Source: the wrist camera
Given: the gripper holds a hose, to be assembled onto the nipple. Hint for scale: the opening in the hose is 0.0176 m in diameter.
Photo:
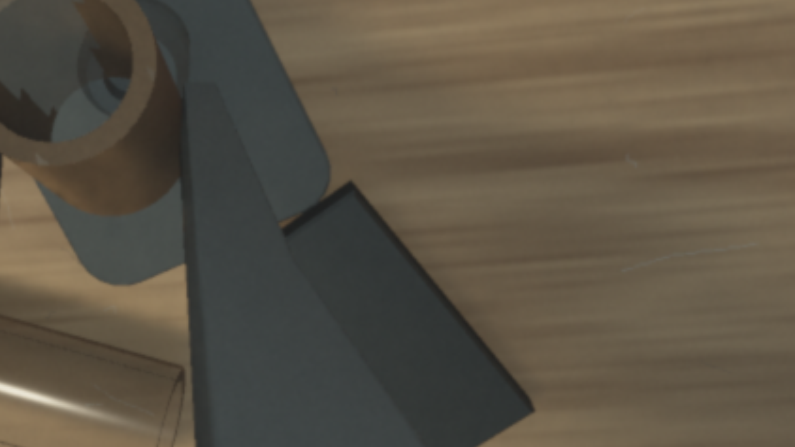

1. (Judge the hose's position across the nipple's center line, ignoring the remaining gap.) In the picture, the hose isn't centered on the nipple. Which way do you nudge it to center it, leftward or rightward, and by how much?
Rightward, 1.1 mm
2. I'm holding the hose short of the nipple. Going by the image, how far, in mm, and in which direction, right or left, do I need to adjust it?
1.1 mm, right
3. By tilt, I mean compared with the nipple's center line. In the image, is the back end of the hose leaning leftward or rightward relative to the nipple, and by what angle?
Leftward, 10°
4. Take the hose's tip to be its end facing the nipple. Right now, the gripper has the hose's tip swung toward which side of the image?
Right
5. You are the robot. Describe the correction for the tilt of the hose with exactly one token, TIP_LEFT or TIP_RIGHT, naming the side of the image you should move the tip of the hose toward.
TIP_LEFT
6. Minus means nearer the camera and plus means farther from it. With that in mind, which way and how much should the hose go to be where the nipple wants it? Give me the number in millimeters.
-6.4 mm
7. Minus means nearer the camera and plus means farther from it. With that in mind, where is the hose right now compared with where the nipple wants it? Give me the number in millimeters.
+6.4 mm
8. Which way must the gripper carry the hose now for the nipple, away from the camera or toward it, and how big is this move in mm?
Toward the camera, 6.4 mm.
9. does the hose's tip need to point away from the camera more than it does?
no
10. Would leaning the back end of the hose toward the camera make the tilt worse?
Yes
